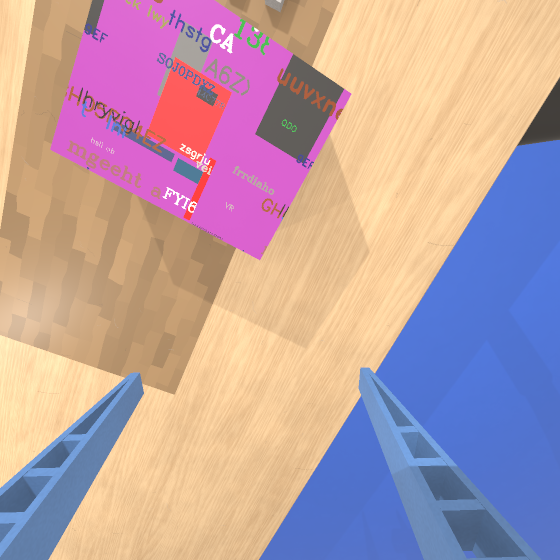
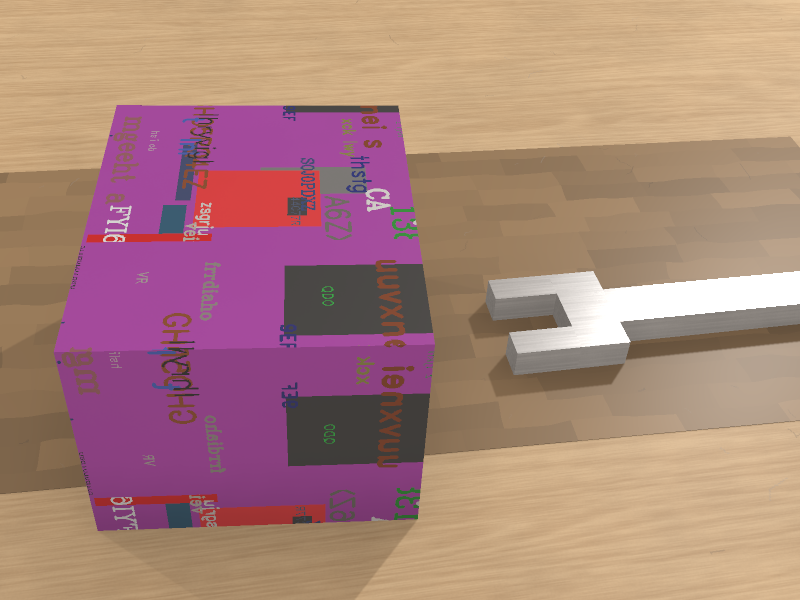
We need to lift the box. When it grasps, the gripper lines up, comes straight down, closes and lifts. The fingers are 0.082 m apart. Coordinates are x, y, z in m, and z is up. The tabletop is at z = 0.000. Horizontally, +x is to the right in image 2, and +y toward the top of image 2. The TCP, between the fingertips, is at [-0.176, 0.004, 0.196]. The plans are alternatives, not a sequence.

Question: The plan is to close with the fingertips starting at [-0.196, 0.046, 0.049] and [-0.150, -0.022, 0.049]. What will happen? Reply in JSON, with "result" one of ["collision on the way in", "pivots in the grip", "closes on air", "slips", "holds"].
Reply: {"result": "closes on air"}

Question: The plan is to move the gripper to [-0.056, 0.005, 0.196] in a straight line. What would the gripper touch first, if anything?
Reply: Nothing

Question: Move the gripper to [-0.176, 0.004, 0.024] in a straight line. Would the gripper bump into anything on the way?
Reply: No.
